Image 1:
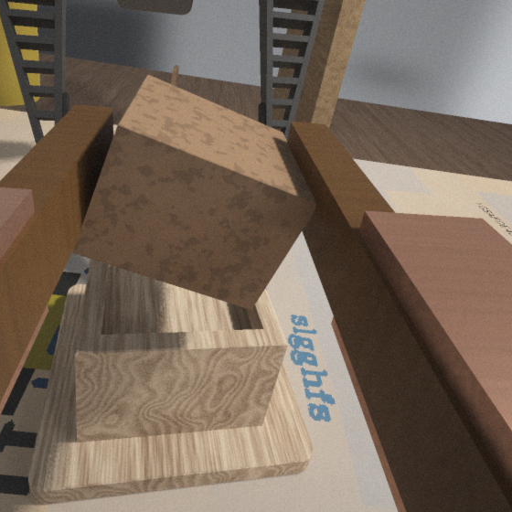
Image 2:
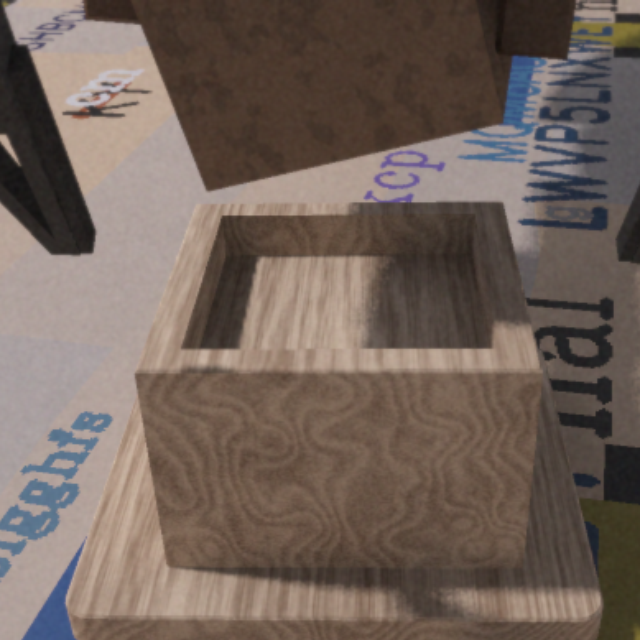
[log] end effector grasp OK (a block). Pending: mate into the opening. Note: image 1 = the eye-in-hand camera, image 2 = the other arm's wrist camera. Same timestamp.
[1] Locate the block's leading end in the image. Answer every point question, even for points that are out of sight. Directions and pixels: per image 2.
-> (372, 106)
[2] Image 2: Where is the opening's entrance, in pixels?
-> (343, 274)
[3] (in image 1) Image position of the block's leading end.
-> (172, 230)
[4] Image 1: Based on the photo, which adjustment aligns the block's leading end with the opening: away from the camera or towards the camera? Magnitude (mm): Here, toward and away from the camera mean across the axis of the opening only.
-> 10.5 mm away
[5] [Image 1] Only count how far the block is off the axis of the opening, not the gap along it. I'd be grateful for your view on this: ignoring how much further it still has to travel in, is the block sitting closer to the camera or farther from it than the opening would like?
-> closer
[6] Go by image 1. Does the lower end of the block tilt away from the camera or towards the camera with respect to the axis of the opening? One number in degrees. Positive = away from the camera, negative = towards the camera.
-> -1
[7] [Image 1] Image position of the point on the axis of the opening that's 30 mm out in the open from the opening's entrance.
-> (187, 202)
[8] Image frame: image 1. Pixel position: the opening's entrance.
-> (178, 276)
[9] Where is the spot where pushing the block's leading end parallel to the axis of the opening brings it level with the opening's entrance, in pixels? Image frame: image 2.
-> (373, 248)
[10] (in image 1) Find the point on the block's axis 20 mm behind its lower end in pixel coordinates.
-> (199, 174)
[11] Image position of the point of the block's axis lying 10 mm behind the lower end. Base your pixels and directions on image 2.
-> (355, 47)
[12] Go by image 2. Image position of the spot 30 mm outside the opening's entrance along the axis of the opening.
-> (338, 103)
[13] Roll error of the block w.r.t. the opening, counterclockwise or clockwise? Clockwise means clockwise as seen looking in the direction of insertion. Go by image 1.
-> Clockwise
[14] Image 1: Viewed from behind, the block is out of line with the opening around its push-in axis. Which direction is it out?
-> Clockwise
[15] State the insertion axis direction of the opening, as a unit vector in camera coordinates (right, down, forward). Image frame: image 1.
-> [-0.15, 0.88, 0.45]
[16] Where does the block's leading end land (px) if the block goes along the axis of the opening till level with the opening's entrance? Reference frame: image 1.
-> (165, 296)
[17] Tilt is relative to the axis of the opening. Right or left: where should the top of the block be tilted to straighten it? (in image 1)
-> left
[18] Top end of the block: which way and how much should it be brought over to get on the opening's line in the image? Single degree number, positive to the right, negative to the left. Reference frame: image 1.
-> -16°
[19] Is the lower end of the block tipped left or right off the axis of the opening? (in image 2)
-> Right
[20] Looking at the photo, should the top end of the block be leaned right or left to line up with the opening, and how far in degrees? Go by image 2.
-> Right, 16°
